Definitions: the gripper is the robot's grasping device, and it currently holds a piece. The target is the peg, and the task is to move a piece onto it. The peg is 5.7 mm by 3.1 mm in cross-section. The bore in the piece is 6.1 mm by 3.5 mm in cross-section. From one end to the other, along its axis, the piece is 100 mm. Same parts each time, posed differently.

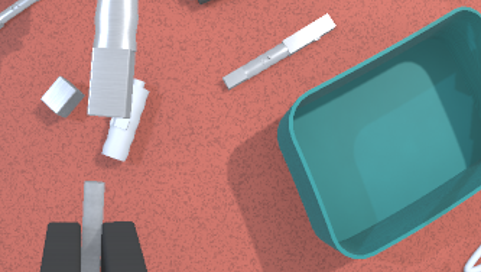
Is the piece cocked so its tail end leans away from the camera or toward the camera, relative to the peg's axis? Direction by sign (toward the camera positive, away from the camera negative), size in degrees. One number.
-2
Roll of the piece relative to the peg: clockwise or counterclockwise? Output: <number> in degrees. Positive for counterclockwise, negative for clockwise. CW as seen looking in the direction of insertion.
-3
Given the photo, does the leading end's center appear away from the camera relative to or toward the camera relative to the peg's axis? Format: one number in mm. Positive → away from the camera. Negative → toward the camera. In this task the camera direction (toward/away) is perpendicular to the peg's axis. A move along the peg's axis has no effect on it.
-5.2
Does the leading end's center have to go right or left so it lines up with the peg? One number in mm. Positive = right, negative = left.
-3.2

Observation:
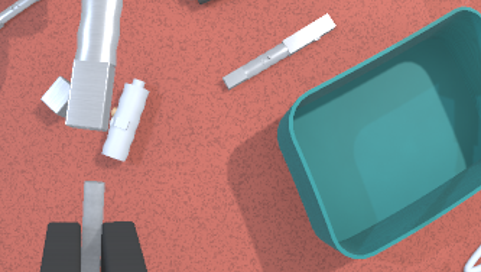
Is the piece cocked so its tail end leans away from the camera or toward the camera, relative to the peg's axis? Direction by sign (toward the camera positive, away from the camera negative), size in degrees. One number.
-8
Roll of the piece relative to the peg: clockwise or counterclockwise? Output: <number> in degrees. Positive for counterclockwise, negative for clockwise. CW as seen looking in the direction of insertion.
-1
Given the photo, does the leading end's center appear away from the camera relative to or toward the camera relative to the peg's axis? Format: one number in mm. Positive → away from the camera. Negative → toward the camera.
-3.3
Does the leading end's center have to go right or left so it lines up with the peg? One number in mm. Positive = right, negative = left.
2.6

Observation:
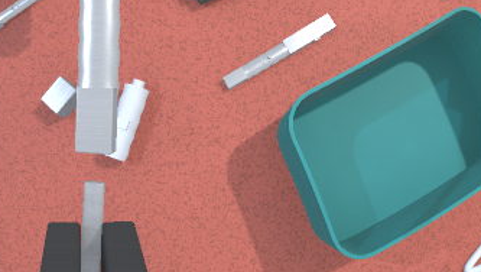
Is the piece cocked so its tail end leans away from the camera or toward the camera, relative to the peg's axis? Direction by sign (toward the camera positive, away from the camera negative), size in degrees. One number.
0
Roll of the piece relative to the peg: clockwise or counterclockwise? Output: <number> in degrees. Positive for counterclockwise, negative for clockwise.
0
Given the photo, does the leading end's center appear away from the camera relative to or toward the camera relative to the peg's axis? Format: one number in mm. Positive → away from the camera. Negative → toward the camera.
0.0
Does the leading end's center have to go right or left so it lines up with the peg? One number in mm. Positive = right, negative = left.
0.0

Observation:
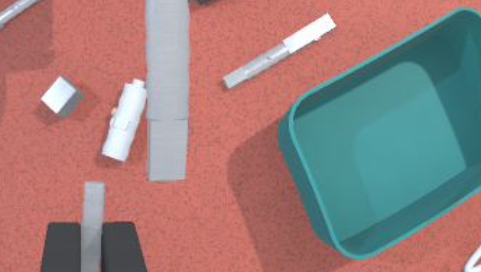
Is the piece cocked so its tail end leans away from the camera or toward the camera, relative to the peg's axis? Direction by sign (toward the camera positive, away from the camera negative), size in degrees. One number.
15
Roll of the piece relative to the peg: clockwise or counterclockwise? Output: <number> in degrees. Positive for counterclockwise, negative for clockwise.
13
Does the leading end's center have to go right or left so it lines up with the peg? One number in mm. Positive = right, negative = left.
-19.3

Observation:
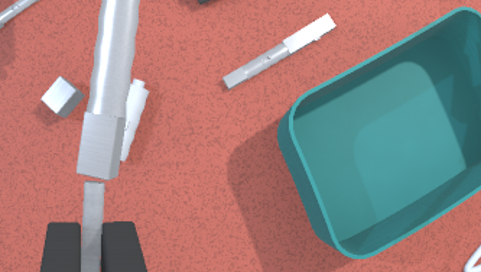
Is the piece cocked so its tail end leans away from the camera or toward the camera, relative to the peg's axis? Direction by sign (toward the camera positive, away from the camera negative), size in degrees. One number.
2
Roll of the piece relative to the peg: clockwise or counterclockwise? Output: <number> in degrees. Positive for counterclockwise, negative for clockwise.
-11
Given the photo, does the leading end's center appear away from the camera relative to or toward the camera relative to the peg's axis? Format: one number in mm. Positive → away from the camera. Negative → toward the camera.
3.0
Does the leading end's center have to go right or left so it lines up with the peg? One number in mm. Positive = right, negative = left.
-0.6

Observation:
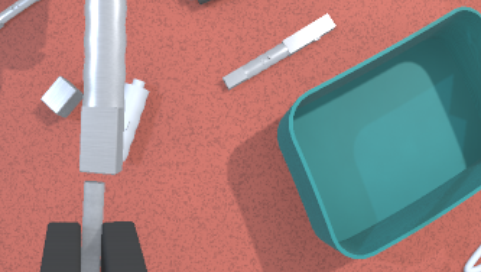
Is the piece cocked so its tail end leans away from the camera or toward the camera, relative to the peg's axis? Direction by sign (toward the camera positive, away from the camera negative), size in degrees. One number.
0
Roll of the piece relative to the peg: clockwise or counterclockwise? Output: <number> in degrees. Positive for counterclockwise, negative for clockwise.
-4
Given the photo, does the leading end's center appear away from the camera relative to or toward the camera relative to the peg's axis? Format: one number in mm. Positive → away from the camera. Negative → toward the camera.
-2.5
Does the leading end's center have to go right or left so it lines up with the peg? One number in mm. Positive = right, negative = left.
-1.6

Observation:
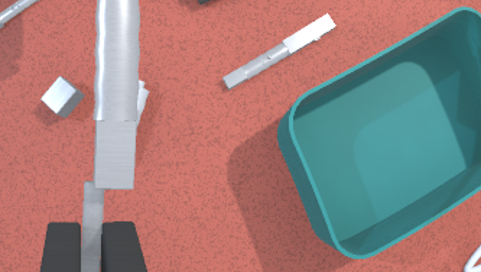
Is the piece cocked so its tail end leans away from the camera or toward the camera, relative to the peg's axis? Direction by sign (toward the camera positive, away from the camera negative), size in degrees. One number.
0
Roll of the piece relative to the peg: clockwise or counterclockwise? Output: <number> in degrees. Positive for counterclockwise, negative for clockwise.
16
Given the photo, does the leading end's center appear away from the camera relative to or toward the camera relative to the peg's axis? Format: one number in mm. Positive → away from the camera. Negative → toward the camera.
-6.1
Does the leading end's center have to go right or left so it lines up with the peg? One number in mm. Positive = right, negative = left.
-4.8

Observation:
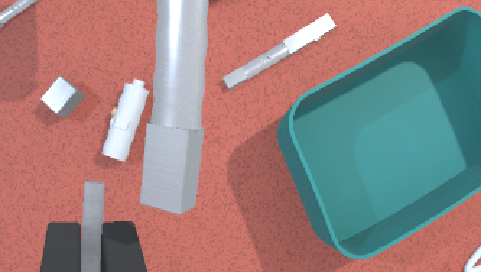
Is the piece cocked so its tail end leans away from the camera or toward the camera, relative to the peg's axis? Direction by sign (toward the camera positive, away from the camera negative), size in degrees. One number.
5
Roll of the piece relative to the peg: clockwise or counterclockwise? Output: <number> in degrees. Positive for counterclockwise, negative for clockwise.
-27
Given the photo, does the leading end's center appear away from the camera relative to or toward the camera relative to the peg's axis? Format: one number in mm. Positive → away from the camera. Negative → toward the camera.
-26.2
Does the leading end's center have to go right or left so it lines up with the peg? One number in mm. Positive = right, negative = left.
-17.5
